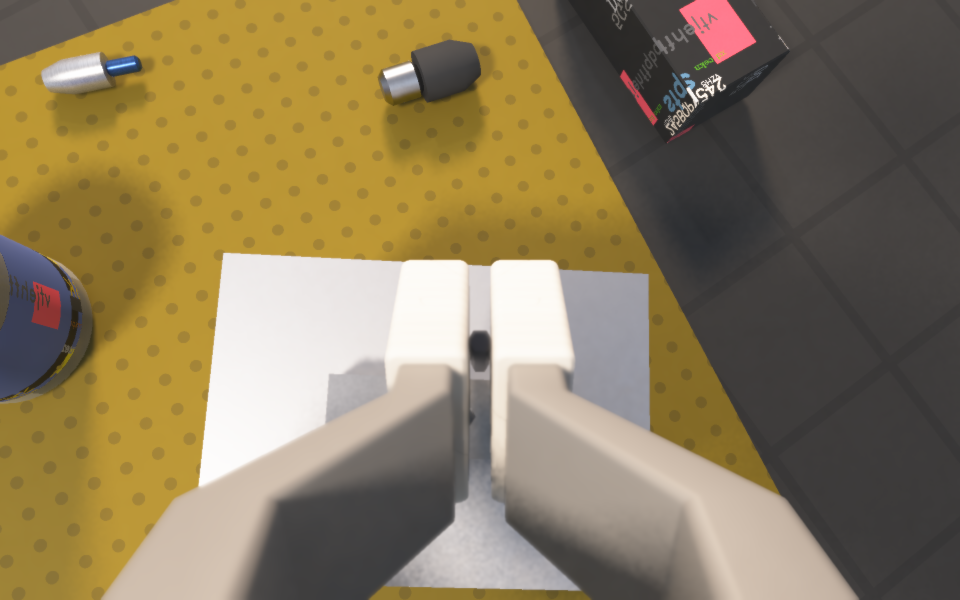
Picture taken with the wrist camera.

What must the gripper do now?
Swing the gripped component's back end 4° right, pivoting on its tip. Turn it 2° clockwise, as seen from its back end. Move the gripped component 2.5 mm left and 9.3 mm toward the bottom of the picture. Then push it straight in.
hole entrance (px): (465, 416)
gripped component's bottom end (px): (479, 364)
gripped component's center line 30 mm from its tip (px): (479, 348)
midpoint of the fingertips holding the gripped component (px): (479, 333)
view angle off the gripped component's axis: 4°
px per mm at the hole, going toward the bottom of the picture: 5.6
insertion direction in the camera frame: [-0.07, 0.19, 0.98]

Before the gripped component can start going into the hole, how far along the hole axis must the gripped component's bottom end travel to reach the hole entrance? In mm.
Can't tell exactly from nearly end-on: roughly 0 to 12 mm. A side view would settle it.
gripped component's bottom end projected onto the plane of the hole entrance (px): (479, 365)
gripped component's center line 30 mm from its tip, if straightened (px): (494, 343)
